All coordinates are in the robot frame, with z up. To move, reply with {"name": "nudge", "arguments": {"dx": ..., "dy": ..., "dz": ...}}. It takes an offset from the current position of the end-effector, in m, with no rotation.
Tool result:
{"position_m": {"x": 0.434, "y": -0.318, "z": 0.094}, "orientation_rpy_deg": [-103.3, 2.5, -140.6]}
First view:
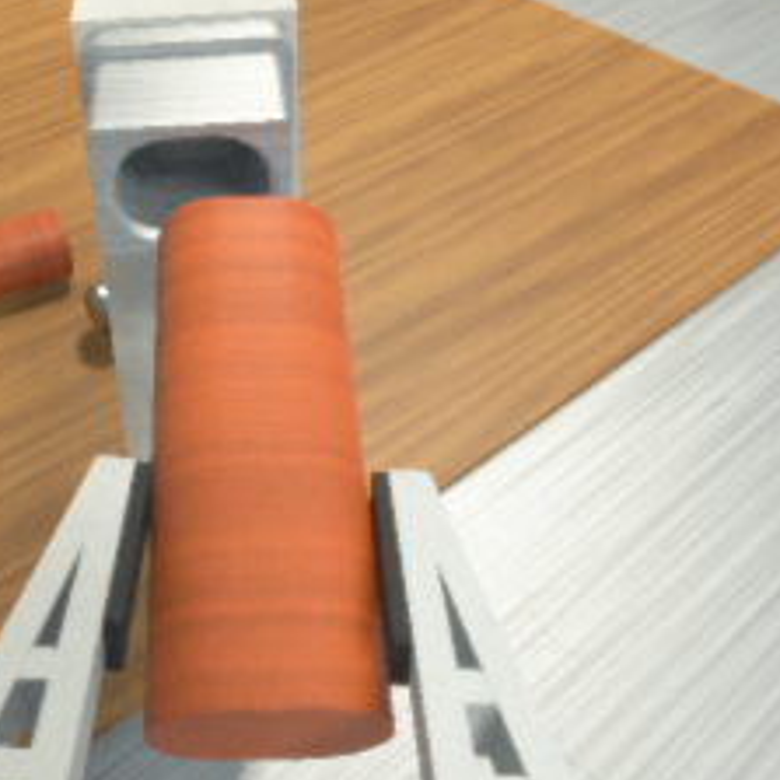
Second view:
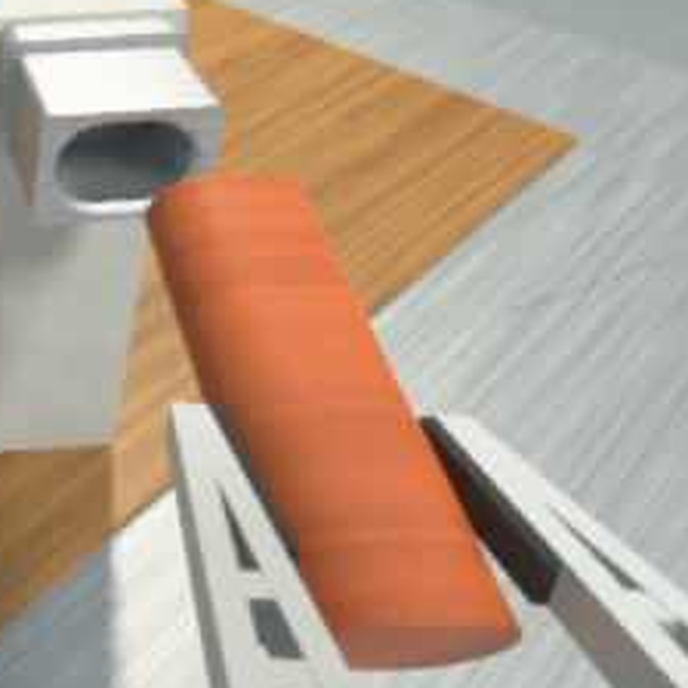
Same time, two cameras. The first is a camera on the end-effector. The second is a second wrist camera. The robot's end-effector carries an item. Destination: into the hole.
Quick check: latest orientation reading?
[-103.3, 2.5, -140.6]
